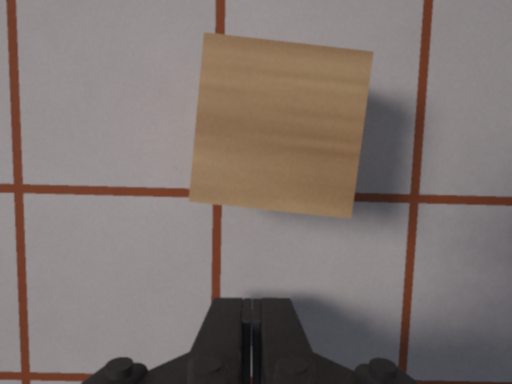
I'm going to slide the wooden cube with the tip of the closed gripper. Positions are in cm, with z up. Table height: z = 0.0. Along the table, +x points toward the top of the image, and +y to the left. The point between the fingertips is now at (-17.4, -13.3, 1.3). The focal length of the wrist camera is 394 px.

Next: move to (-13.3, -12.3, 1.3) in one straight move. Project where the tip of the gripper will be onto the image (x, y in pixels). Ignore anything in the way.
(212, 178)

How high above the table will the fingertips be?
1.3 cm

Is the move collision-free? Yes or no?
No

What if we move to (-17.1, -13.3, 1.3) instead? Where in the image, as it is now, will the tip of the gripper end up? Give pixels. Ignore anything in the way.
(252, 319)

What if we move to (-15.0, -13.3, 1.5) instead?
(251, 245)
